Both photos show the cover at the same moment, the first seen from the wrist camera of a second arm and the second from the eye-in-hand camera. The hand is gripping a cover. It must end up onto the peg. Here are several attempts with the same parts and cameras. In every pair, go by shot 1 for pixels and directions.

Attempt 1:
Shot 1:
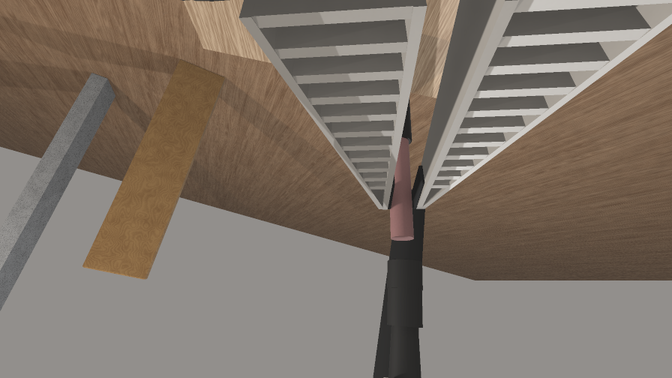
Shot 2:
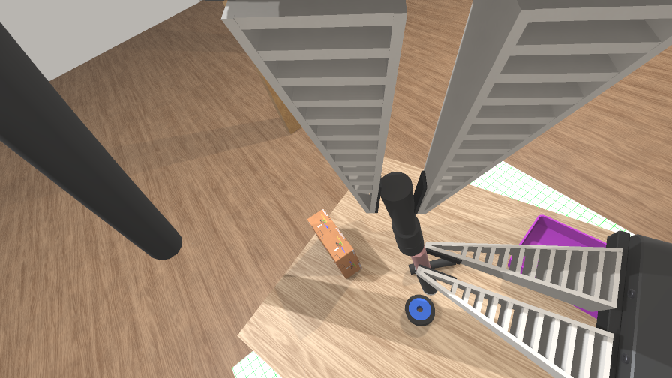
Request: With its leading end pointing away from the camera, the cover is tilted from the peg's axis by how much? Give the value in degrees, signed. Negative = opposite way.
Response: 1
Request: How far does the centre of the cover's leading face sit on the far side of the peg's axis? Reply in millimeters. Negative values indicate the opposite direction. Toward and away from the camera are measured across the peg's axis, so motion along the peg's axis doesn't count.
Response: 2.3
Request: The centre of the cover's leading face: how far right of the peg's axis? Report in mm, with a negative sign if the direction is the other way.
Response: 0.7
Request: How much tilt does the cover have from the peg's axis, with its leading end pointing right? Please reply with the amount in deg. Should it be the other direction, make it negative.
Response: 2

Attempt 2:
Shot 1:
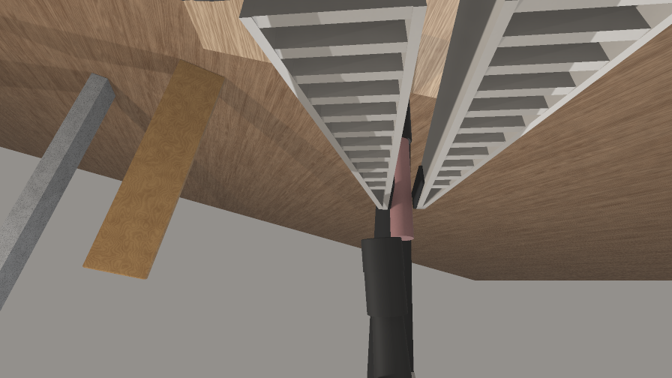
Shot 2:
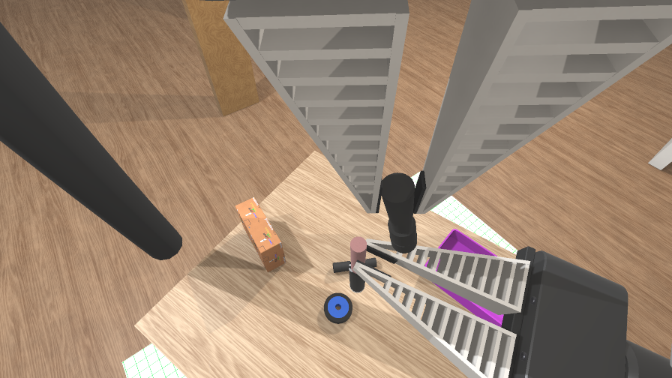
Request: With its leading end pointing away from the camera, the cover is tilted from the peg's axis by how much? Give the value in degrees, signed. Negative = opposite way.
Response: -9
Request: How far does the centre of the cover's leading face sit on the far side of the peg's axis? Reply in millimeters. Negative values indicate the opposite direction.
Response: -26.6
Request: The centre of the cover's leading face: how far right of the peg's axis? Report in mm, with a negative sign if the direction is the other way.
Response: -8.9
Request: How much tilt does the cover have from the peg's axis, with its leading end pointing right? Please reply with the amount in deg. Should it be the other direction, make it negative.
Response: -4

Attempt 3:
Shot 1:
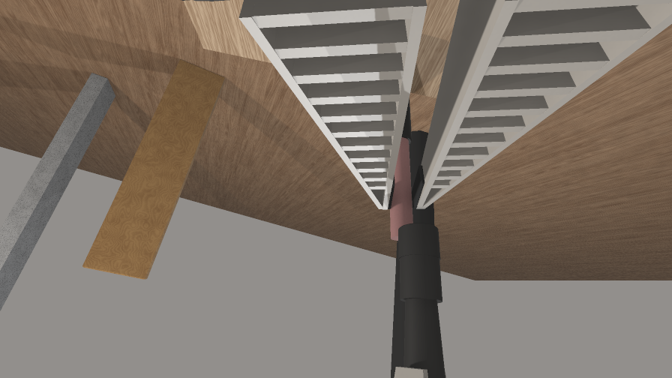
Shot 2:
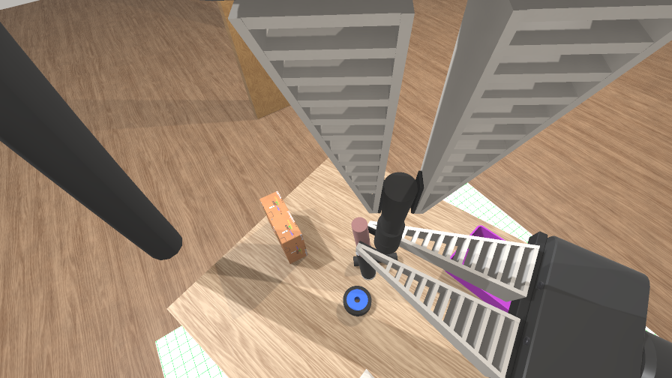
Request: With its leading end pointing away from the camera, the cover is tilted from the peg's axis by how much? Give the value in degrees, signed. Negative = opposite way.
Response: 5
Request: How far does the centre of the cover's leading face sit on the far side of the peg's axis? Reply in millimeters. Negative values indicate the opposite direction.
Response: -20.2
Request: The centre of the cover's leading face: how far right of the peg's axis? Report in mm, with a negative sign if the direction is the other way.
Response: 6.9
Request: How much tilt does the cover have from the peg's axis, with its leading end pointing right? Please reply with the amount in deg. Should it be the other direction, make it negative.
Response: 1

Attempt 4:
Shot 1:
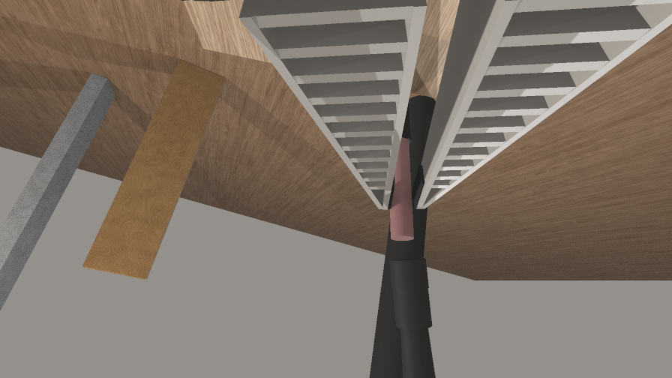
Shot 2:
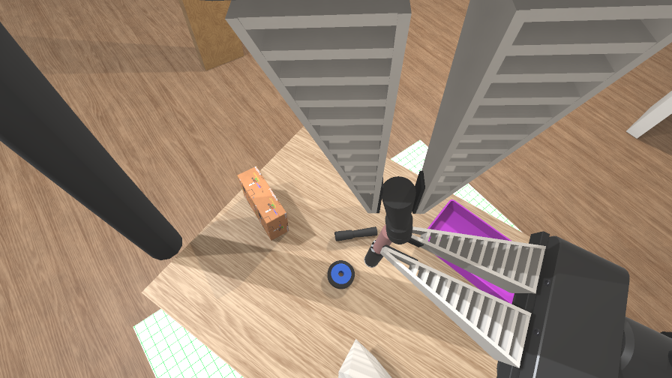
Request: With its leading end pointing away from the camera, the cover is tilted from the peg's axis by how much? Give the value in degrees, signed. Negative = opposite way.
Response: -11
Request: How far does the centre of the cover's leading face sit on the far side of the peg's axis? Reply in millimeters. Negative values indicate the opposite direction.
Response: -4.7
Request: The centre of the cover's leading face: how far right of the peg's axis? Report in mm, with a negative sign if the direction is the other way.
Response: 1.9
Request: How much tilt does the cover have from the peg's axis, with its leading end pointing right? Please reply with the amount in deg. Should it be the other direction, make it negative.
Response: -3
